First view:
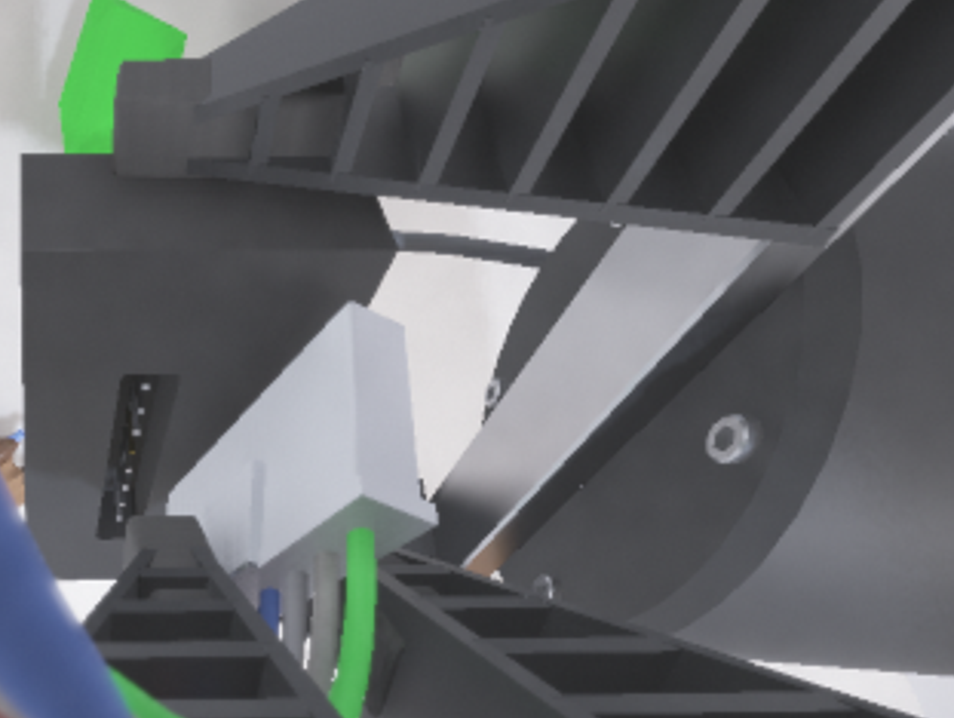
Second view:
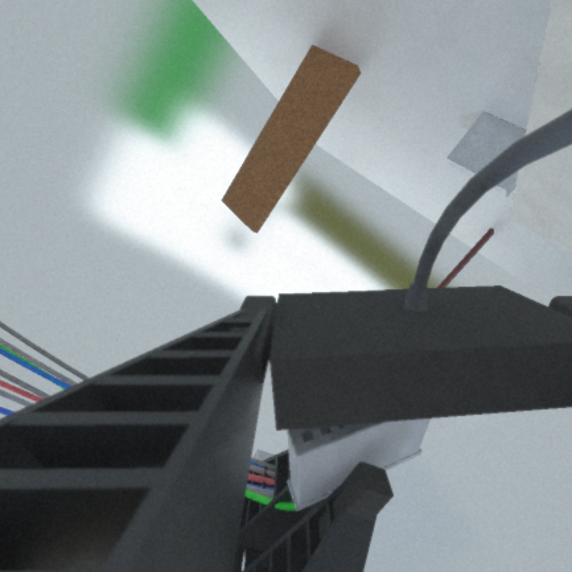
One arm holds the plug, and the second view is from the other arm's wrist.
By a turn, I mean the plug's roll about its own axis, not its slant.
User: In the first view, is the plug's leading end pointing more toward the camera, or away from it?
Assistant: away
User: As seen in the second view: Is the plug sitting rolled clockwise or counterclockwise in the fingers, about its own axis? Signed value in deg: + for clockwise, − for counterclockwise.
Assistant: -18.1
